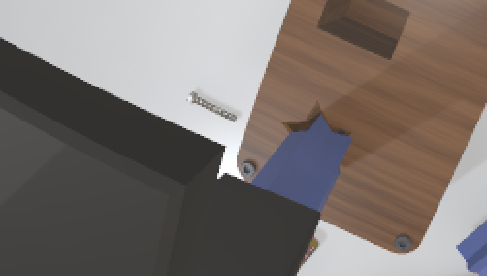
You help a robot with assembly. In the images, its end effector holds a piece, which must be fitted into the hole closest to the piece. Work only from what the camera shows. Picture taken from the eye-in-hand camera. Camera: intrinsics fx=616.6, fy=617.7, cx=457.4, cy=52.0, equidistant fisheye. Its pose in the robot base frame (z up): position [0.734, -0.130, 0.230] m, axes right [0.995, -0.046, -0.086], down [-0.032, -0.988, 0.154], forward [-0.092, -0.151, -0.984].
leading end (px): (321, 145)
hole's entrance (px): (315, 139)
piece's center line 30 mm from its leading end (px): (298, 182)
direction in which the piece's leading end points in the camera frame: [0.00, -0.20, 0.98]
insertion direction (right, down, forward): [0.09, -0.15, 0.98]
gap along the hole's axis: 2.6 mm
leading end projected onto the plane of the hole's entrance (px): (323, 142)
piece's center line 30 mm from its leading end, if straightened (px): (289, 177)
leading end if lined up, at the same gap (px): (313, 141)

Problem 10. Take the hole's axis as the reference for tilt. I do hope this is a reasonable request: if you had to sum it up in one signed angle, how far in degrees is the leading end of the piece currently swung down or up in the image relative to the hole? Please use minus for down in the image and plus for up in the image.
+2°

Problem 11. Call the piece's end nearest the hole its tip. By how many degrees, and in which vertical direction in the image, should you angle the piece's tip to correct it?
2° down

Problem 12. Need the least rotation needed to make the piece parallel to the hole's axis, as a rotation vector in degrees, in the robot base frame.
[-3, -5, 0]

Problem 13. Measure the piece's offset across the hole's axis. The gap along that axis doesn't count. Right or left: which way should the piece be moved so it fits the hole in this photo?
left

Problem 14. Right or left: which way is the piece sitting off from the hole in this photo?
right

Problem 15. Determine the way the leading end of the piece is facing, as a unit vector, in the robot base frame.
[-0.08, 0.05, -1.00]

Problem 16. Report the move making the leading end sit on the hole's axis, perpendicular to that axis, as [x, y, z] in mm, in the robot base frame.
[-2.4, 1.3, 0.0]

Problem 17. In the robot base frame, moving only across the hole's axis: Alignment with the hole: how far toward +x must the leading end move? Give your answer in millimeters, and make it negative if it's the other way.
-2.4

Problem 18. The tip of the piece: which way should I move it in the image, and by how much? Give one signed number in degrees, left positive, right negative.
-5°

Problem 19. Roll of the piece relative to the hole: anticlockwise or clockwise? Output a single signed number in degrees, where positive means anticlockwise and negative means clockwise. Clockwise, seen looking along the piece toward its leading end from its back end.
+2
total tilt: 6 degrees
